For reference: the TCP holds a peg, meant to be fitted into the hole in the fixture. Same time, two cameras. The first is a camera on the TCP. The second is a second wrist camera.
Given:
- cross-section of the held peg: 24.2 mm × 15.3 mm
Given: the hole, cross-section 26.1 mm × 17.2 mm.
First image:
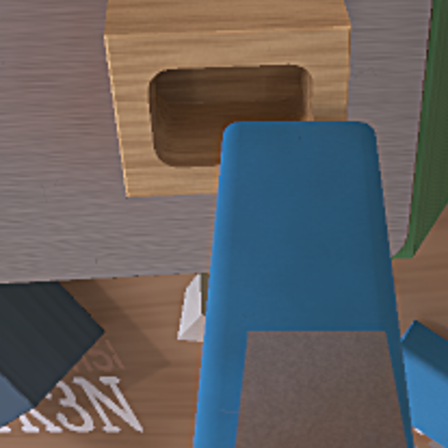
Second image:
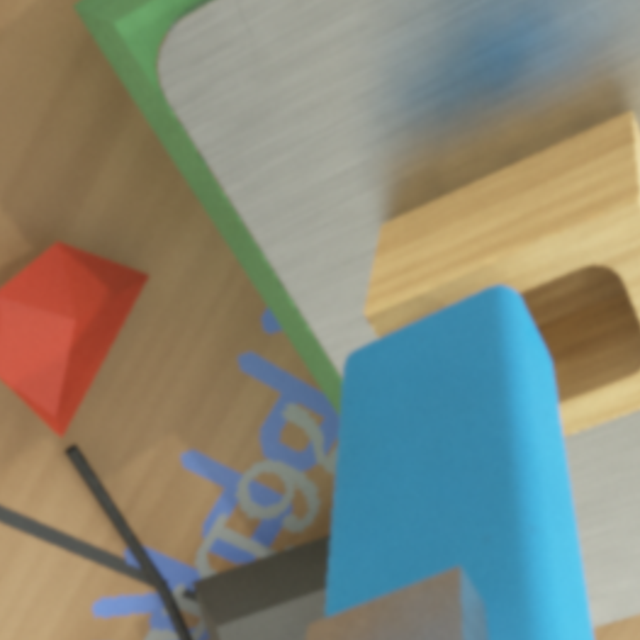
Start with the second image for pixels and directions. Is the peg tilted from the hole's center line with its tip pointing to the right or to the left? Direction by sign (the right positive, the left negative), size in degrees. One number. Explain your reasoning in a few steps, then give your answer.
Tip at x=447, y=367
30 mm back along its center line: x=453, y=513
If it were straight, that would be at x=432, y=521
The difference has a component of 21.1 px to the right
At about 9.12 px/mm, that's 21.1 / 9.12 = 2.3 mm
Its tail end leans asin(2.3 / 30) = 4° that way, so its tip points to the left
=> -4
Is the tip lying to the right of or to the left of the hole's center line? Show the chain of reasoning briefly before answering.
Tip at x=447, y=367, hole at x=540, y=350
Gap along the axis ≈ 5.6 mm
Pushed straight in, it lands at x=450, y=343
Its miss has a component of 90.3 px to the left
Scale that way ≈ 7.73 px/mm
Offset = 90.3 / 7.73 = 11.7 mm
=> left
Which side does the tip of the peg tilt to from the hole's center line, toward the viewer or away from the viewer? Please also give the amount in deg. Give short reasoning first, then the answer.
If it were straight, the peg would be seen about 33° from end-on
It's seen about 31° from end-on
Its tail end leans 33 - 31 = 2° toward the viewer, so its tip points away from the viewer
=> away, 2°
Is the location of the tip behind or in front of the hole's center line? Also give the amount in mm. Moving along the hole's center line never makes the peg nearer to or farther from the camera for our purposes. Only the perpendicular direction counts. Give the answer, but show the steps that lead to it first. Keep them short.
The second image: tip at x=447, y=367, hole at x=540, y=350
The first image: tip at x=299, y=164, hole at x=232, y=117
Let g be the gap along the axis, d the offset away from the second image's camera, and s the offset to the right in the second image
s ≈ -11.7 mm
In the second image it looks 2.0 mm out along the axis: 0.53 g + 0.84 d + 0.06 s = 2.0
In the first image it looks 8.0 mm out along the axis: 0.48 g - 0.76 d - 0.43 s = 8.0
Solving: g = 5.6 mm, d = -0.3 mm
=> in front, 0.3 mm
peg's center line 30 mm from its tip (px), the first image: x=300, y=280
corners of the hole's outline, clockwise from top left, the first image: x=145, y=70, x=314, y=63, x=312, y=161, x=156, y=168
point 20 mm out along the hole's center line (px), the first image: x=238, y=186
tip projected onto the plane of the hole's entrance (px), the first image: x=296, y=146
